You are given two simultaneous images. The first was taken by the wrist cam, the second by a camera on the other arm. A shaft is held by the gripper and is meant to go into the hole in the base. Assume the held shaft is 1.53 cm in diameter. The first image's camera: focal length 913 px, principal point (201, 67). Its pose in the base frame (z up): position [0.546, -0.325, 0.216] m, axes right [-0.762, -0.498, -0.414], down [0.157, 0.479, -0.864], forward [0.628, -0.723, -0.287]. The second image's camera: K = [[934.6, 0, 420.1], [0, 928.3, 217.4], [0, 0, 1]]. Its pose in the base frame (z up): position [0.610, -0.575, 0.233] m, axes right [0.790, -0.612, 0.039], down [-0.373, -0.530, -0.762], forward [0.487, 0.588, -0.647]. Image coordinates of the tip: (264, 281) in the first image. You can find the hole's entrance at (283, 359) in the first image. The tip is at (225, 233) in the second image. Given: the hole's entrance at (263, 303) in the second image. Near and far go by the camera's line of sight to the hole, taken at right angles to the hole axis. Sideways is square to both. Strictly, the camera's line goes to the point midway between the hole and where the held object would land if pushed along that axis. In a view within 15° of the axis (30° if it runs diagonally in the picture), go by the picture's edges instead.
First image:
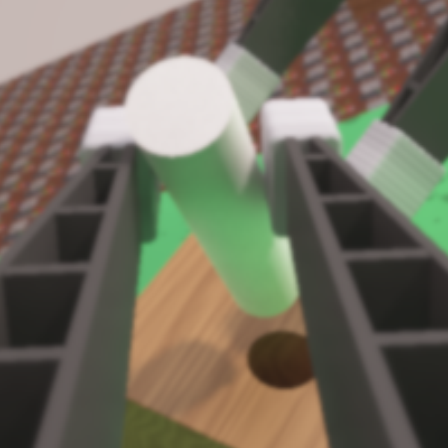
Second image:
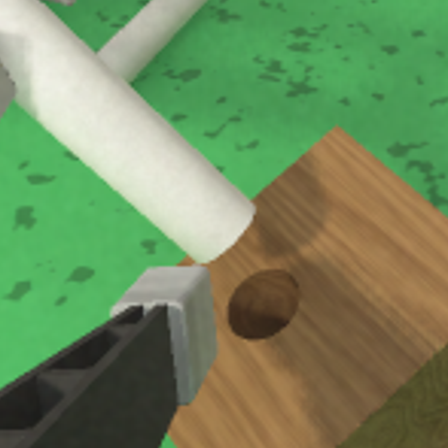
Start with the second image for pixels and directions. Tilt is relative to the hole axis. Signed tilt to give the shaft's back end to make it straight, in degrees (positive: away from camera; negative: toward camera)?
-28.4°
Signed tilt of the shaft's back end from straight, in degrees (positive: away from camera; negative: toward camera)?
+28.4°
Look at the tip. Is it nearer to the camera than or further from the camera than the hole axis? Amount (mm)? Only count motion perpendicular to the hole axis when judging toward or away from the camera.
0 mm
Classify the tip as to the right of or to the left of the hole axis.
Right
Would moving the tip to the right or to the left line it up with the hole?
Left
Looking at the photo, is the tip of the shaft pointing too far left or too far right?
It's pointing too far right.
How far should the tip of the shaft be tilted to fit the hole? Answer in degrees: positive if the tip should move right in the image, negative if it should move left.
-3.6°
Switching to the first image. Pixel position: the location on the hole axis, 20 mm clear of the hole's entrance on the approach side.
(284, 295)
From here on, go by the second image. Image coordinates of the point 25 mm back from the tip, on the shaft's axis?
(126, 142)
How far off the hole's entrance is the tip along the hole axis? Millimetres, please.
23 mm
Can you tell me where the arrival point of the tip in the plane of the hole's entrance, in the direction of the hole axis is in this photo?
(277, 288)
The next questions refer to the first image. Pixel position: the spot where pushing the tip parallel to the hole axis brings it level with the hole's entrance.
(265, 353)
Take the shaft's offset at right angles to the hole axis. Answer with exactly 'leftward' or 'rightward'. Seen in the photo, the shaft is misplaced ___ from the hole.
leftward
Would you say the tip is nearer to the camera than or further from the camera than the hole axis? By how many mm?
Further, 1 mm
